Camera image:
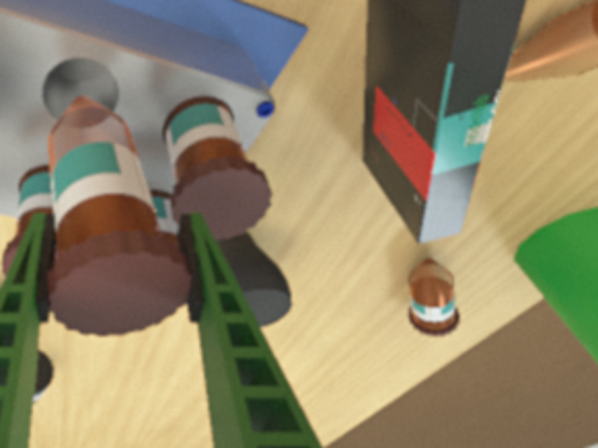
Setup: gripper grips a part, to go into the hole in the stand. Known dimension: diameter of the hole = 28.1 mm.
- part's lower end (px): (81, 104)

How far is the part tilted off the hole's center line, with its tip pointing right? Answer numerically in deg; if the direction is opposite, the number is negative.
-6

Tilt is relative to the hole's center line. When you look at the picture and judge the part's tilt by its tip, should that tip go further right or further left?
The tip should go further right.
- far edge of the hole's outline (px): (80, 128)
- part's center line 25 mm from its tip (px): (90, 148)
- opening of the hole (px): (80, 95)
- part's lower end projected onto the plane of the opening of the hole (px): (81, 86)
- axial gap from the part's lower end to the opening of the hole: 12 mm
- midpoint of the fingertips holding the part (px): (117, 224)

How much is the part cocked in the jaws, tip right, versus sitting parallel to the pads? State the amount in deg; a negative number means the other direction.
-8

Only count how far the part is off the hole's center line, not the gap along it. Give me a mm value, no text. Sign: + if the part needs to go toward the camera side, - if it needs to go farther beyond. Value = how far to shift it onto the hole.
-3

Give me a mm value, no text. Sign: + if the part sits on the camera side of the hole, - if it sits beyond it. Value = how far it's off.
3
